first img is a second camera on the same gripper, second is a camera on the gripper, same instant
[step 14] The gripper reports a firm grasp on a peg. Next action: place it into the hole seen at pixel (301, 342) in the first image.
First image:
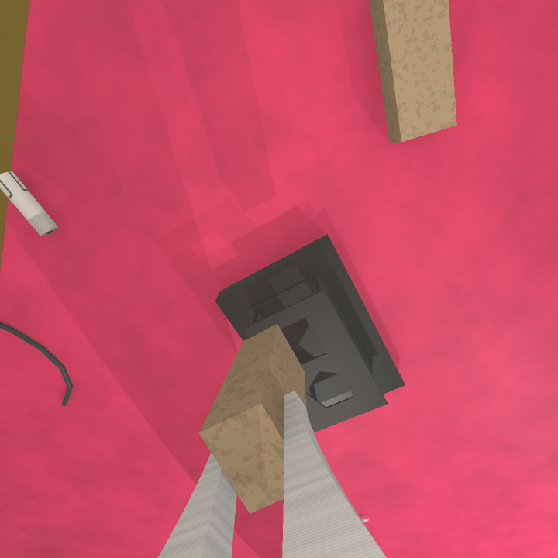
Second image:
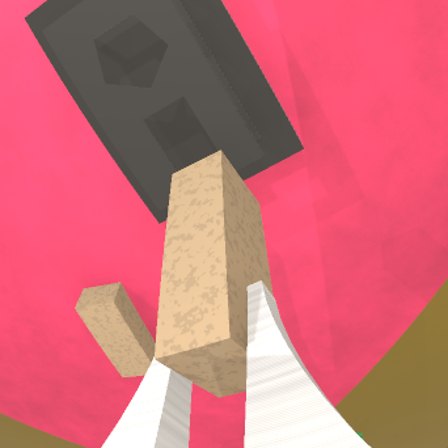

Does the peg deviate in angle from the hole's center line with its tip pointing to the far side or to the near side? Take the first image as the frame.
Far side
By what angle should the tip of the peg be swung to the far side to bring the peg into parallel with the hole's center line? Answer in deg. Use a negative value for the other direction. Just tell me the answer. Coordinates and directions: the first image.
-13
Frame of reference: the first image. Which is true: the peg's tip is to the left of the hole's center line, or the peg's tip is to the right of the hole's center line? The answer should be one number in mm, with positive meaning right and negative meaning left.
-19.4
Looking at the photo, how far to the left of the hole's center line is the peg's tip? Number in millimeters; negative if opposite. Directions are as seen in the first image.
19.4
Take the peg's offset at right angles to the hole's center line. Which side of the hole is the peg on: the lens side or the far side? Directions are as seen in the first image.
the lens side
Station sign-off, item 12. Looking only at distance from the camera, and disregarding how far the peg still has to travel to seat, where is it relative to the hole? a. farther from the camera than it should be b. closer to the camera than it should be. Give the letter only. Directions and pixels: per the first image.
b
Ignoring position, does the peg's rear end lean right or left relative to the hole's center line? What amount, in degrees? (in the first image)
Left, 2 degrees
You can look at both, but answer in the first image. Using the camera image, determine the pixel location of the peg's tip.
(273, 356)
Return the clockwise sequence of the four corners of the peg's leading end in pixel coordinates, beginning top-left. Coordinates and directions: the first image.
(243, 341), (277, 323), (304, 371), (270, 388)
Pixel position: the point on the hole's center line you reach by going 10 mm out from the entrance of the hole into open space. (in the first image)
(302, 350)
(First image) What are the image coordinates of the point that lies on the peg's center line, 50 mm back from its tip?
(266, 398)
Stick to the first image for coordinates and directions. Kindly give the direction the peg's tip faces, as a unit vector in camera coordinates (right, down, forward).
[0.06, -0.15, 0.99]
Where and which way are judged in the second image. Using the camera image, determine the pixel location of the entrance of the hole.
(181, 137)
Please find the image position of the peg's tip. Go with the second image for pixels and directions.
(217, 189)
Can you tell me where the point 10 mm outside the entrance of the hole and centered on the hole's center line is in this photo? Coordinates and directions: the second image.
(179, 143)
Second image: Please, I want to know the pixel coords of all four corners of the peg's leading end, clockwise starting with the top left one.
(172, 174), (221, 149), (259, 203), (214, 224)
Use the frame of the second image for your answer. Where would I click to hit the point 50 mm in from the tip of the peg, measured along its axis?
(219, 275)
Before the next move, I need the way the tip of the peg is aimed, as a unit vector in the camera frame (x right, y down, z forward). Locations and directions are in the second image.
[-0.06, -0.52, 0.85]
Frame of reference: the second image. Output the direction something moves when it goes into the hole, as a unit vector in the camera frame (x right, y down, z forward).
[-0.02, -0.32, 0.95]
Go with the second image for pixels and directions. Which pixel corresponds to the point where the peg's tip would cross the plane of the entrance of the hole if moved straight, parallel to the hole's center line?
(219, 160)
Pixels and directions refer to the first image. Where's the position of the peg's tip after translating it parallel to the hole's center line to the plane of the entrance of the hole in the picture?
(275, 327)
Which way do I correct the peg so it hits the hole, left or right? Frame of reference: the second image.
left
